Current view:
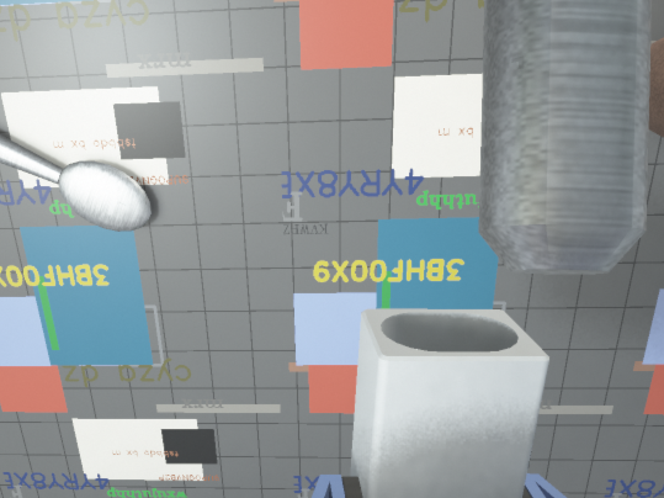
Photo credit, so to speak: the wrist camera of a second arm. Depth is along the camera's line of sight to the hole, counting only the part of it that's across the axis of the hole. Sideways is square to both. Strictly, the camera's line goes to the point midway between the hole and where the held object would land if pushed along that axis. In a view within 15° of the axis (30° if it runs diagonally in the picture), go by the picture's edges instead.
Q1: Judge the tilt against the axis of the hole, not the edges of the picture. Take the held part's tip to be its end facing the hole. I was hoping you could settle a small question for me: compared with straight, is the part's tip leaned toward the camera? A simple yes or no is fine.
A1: Yes
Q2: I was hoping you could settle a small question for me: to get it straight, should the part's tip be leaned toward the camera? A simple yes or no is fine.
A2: No
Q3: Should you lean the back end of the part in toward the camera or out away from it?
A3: toward
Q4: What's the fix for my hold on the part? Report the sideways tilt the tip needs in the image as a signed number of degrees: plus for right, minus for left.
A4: -7.0°
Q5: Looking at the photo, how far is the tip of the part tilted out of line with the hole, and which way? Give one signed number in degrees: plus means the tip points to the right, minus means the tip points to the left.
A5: 7.0°
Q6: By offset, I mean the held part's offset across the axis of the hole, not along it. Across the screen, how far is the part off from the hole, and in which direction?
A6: 10.6 mm to the right
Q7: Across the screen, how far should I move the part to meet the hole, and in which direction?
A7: 10.6 mm to the left
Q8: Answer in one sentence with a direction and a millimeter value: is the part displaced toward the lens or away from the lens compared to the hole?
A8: It is displaced 7.9 mm toward the lens.
